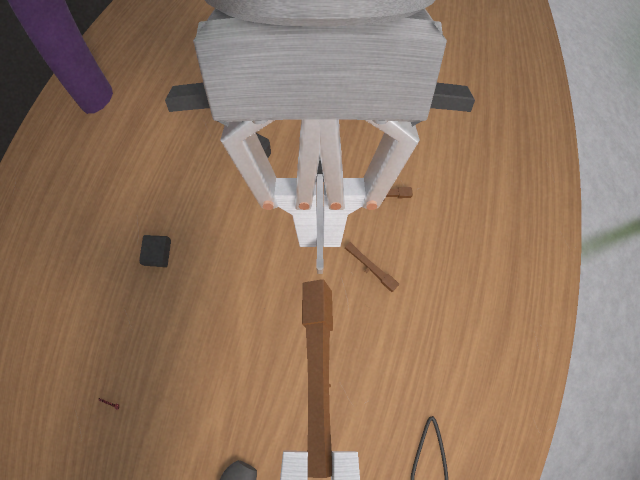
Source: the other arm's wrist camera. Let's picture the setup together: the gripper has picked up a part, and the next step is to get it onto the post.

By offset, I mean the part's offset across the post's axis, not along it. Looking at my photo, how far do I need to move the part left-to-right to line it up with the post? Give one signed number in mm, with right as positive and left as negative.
+1.1 mm
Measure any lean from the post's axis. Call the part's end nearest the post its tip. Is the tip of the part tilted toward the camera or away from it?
away
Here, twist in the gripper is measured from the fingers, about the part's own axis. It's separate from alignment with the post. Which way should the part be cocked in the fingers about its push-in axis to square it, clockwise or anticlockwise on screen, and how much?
clockwise, 22°
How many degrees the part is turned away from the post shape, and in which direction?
18° counterclockwise
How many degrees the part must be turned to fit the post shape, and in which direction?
18° clockwise
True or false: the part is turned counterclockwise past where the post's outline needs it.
True
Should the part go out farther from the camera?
Yes
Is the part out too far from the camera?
No
